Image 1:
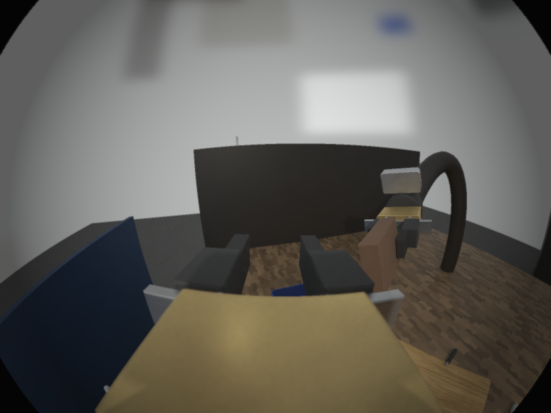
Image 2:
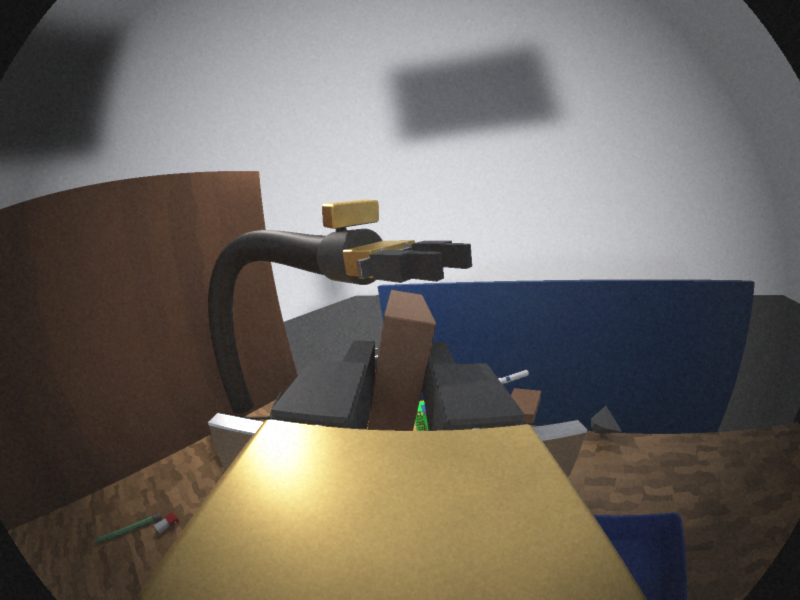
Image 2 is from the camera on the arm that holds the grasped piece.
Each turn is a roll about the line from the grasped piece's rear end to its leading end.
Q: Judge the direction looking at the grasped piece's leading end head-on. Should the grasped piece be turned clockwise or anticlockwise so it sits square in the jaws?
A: clockwise
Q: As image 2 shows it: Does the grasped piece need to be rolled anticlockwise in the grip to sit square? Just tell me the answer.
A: yes
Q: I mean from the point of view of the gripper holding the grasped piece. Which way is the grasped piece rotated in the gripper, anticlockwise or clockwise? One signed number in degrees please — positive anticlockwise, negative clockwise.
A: -8
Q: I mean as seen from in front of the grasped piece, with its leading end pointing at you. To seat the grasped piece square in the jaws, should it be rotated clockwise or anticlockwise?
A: clockwise
